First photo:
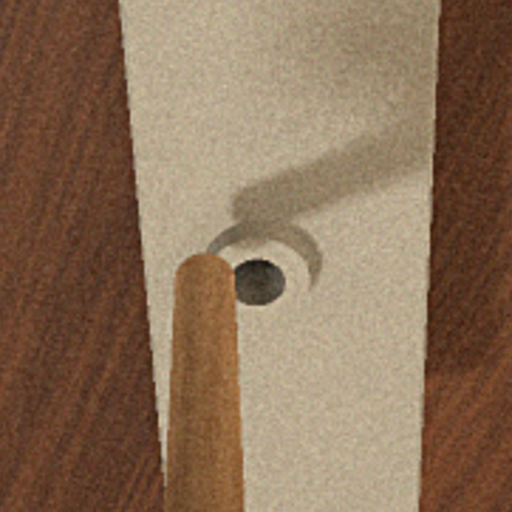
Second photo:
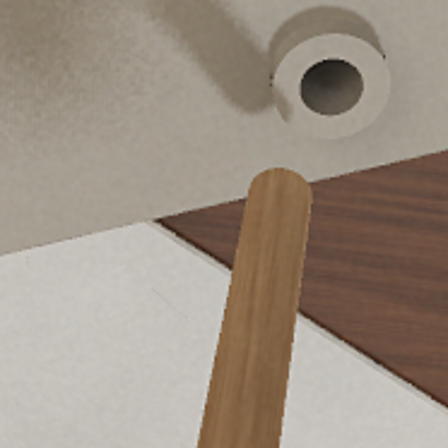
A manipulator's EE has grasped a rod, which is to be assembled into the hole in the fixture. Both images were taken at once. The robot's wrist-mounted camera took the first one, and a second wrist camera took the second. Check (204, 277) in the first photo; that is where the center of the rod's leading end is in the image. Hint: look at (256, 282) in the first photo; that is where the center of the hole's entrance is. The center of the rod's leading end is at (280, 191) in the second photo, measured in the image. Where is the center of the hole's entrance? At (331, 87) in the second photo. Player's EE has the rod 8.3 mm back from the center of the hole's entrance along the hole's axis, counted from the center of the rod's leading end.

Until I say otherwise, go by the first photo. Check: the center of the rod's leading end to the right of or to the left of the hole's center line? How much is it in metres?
Left, 0.0054 m
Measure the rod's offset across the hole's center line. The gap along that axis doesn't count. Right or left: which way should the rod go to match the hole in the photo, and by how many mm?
Right, 5.4 mm
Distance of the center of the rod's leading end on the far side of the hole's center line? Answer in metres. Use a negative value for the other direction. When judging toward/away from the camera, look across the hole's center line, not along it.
-0.0069
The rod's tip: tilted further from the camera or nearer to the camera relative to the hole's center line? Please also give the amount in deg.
Further, 9°
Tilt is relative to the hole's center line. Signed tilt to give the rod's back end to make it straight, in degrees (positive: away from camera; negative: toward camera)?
+9°
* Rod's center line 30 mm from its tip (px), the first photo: (204, 444)
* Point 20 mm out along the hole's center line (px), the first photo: (263, 404)
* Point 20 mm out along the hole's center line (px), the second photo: (353, 192)
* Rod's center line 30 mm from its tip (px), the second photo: (246, 398)
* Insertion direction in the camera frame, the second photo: [0.00, -0.53, 0.85]
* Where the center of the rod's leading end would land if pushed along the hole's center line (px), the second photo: (275, 149)
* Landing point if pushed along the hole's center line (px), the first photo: (204, 231)
